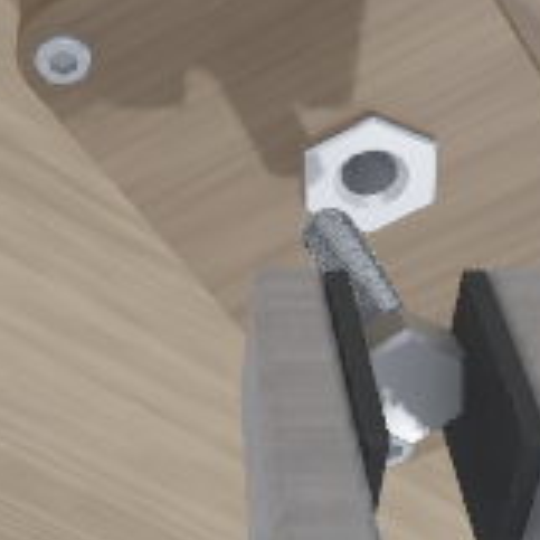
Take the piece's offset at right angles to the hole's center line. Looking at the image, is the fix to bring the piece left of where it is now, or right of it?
The fix is to bring it right.
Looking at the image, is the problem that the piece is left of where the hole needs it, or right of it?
It's left of it.
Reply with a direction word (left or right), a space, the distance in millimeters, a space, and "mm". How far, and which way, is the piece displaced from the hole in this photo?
left 6 mm
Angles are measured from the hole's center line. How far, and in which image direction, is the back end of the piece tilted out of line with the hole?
7° to the right
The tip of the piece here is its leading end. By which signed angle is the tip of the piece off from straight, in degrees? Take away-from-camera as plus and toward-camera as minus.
+17°
